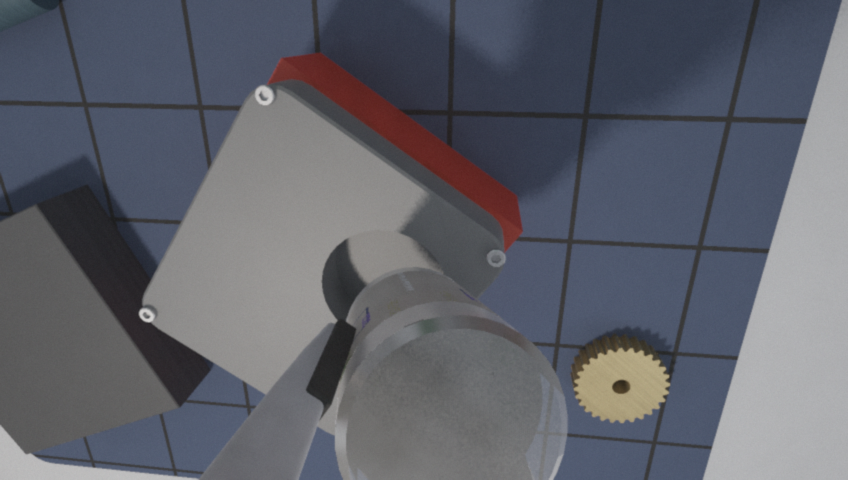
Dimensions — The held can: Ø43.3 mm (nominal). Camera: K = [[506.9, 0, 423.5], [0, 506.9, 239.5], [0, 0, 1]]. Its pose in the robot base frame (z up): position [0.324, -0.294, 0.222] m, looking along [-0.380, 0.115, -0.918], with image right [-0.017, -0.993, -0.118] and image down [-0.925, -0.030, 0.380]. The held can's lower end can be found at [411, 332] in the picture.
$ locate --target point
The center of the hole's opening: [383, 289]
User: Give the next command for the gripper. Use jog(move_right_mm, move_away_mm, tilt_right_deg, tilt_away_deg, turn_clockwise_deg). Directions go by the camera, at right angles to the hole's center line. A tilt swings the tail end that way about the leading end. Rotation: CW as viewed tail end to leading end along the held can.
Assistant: jog(-13.7, -1.6, -8, 22, 0)
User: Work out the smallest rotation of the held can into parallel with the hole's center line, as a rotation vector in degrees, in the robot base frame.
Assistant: [-14, -18, 0]
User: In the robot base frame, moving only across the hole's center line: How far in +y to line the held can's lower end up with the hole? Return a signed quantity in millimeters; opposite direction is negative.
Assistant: 12.5
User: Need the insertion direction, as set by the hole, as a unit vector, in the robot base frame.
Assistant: [0.00, 0.00, -1.00]
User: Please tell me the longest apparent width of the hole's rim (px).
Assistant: 127 px
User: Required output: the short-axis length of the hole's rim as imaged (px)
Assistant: 110 px
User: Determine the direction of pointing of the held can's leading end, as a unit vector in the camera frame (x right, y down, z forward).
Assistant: [-0.13, -0.07, 0.99]
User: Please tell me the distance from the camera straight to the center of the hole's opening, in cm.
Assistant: 18.3 cm
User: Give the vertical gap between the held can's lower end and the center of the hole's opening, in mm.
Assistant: 17.7 mm
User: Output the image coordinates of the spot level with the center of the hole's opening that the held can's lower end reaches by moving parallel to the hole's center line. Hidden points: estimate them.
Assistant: [418, 305]
